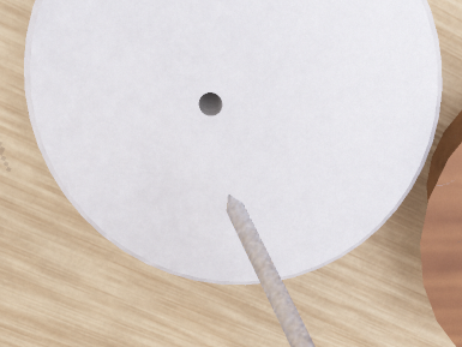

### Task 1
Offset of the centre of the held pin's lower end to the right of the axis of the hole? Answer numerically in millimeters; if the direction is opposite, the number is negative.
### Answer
0.4
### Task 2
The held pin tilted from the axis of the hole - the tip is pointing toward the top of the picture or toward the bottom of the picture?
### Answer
up
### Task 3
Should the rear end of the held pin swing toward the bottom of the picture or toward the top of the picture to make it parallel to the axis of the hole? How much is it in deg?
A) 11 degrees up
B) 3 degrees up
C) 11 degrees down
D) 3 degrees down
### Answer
A
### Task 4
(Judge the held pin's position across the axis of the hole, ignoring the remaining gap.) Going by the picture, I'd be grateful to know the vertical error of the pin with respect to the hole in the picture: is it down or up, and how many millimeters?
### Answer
Down, 4.4 mm
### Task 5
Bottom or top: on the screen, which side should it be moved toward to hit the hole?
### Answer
top
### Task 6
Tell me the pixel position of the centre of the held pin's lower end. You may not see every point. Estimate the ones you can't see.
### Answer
(229, 195)
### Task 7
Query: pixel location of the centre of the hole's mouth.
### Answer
(210, 104)
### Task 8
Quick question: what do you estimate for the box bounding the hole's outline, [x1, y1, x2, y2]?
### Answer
[198, 92, 222, 116]
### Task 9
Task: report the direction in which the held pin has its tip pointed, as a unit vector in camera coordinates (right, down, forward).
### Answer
[-0.34, -0.61, 0.71]
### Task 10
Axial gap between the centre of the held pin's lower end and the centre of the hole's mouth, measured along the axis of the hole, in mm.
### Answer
Can't tell exactly from nearly end-on: roughly 29 to 50 mm. A look from the side would help.
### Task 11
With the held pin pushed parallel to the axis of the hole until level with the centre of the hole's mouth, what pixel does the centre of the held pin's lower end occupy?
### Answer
(215, 131)
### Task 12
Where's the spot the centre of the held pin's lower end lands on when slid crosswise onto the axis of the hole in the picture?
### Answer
(223, 164)
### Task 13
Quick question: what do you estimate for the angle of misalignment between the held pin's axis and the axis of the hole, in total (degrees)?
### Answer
15 degrees
